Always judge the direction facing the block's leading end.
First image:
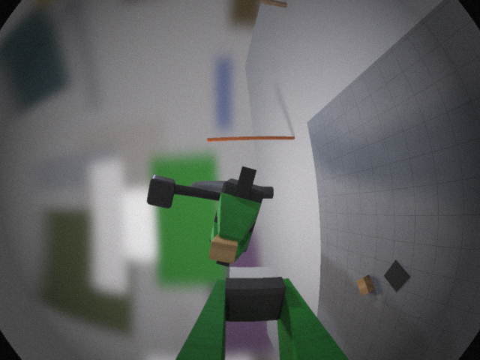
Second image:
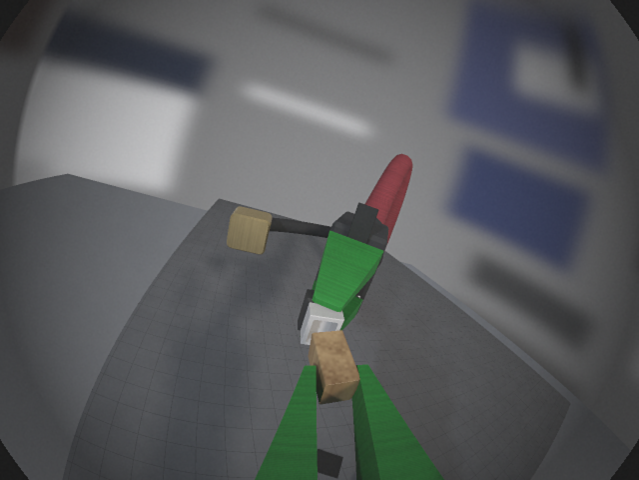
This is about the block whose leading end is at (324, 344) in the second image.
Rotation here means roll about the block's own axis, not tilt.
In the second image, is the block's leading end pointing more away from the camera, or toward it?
away
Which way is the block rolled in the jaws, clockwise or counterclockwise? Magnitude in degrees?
6° counterclockwise
